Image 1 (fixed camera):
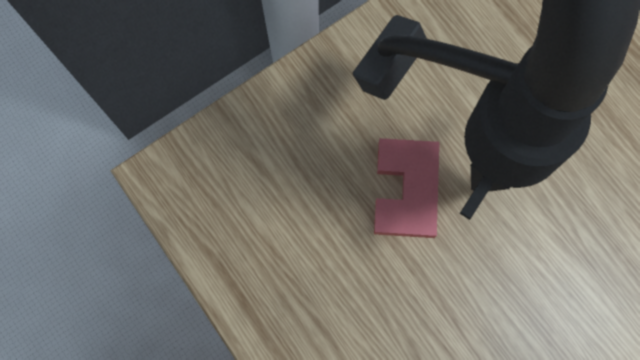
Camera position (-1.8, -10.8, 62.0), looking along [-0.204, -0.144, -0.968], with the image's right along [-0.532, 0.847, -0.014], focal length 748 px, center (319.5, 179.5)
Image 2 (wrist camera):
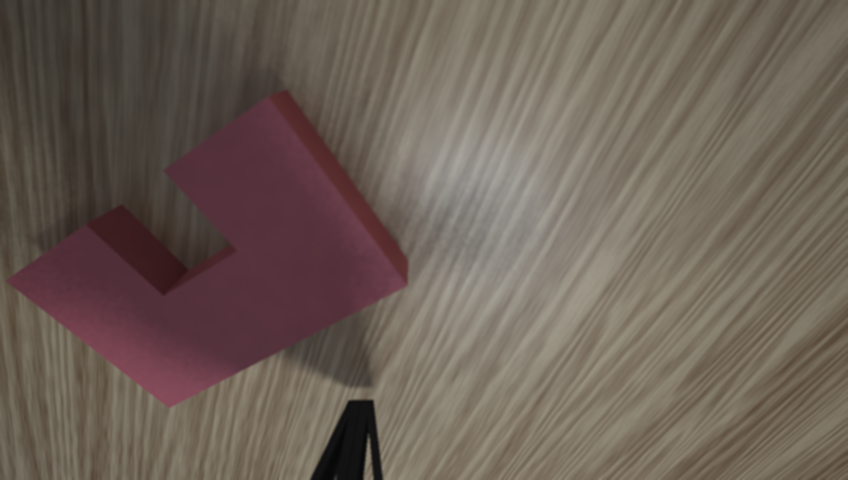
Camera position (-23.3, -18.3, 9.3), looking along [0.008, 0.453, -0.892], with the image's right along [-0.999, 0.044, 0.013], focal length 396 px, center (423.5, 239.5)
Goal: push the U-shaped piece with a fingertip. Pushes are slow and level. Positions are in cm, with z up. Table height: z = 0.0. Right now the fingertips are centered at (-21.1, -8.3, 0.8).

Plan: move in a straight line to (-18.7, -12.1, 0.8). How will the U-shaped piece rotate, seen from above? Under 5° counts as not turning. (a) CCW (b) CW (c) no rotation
c
